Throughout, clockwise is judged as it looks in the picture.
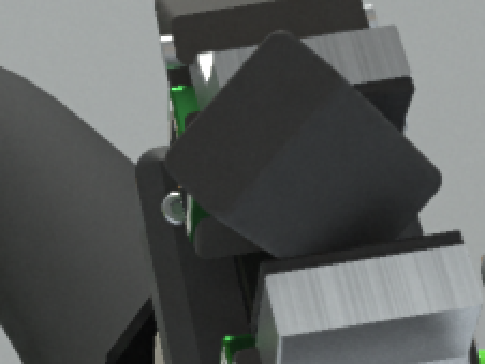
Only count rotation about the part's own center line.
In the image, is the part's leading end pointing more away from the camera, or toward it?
toward
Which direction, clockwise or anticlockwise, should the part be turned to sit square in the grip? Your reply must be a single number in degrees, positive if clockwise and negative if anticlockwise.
32
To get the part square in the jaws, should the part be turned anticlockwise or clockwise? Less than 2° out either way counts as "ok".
clockwise
